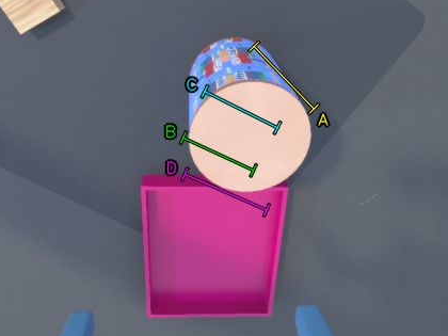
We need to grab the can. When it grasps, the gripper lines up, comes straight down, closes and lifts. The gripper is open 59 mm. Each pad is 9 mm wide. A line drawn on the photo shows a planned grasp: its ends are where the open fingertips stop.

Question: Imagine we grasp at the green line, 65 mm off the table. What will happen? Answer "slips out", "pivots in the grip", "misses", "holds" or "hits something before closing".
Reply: slips out
